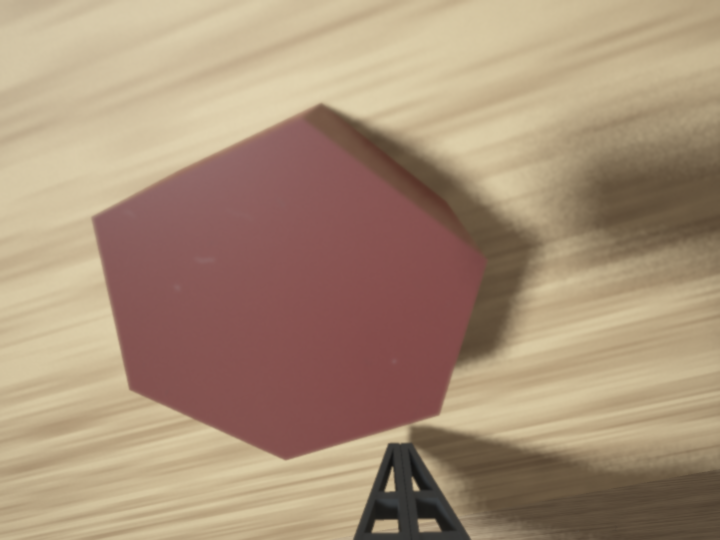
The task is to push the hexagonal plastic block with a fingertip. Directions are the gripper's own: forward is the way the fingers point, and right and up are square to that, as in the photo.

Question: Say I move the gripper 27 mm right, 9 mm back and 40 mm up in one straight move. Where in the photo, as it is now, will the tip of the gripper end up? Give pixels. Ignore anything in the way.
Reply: (525, 368)

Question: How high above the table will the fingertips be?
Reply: 18 mm

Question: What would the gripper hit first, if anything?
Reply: Nothing
